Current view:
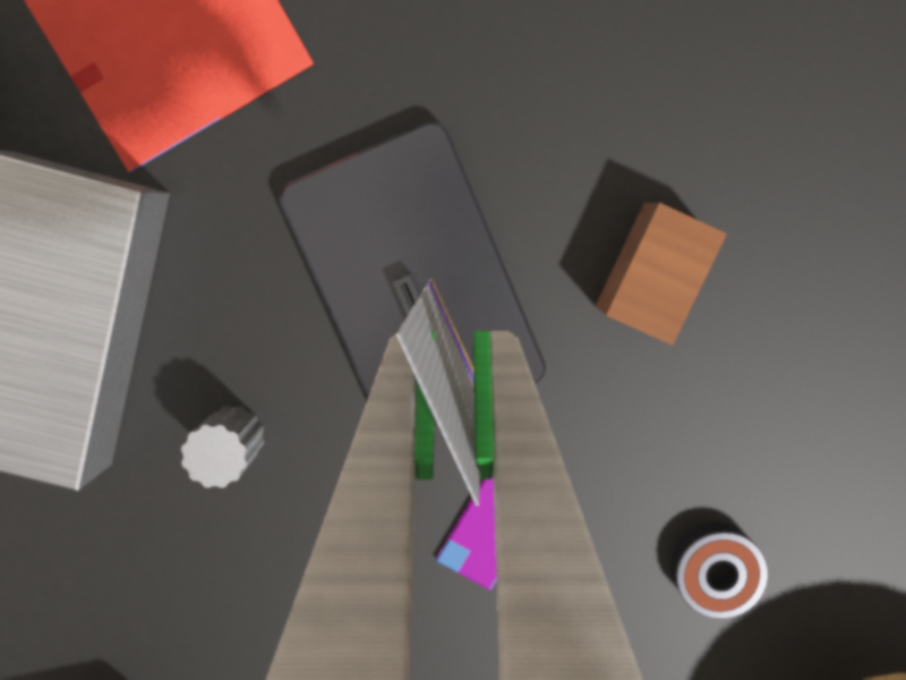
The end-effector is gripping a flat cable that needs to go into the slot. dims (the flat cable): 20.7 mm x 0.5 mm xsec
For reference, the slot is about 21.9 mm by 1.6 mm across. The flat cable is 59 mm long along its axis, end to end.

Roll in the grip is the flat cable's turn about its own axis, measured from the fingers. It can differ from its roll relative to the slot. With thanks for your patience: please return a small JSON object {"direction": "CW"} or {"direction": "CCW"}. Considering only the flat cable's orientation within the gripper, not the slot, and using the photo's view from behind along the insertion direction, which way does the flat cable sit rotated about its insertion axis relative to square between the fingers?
{"direction": "CCW"}
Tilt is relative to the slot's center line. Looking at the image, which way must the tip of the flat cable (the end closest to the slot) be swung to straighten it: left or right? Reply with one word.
left
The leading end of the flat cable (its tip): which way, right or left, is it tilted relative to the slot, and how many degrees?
Right, 2°
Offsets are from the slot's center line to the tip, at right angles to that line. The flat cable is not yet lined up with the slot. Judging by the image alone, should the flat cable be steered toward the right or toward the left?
Toward the left
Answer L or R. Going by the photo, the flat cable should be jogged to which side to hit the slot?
L
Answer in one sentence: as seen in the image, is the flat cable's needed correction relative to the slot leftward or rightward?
Its needed correction is leftward.
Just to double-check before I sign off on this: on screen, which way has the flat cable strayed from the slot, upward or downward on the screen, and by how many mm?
Upward, 8 mm
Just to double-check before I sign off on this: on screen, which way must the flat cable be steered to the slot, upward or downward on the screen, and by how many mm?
Downward, 8 mm
